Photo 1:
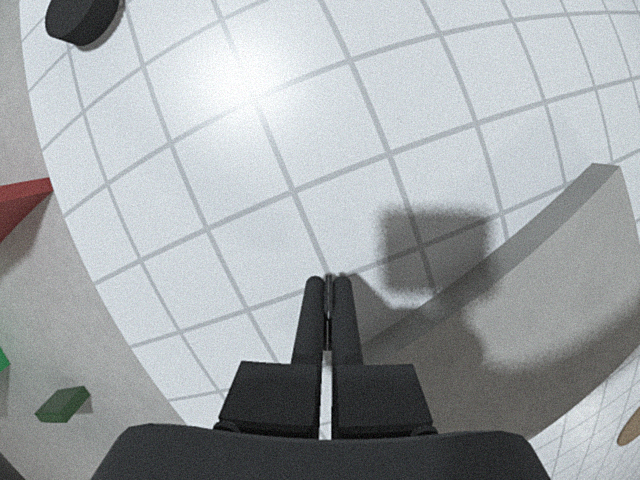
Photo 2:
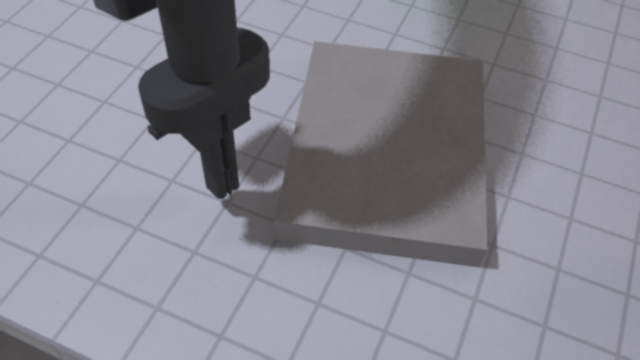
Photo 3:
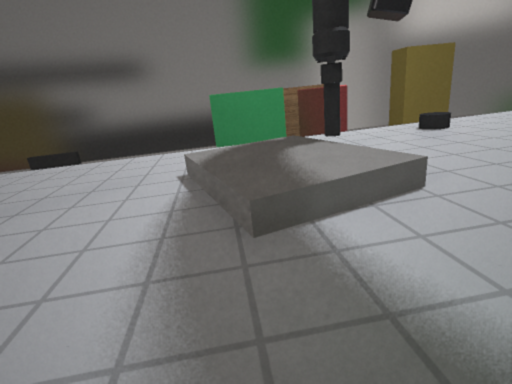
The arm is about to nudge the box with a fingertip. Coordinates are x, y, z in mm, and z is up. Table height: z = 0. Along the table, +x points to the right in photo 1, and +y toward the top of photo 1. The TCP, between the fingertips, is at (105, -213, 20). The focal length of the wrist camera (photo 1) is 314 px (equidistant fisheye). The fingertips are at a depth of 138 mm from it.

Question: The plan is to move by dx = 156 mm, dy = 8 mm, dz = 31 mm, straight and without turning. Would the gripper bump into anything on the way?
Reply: No

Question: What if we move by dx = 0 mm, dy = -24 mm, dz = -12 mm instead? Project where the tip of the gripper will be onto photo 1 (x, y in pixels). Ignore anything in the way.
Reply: (328, 328)
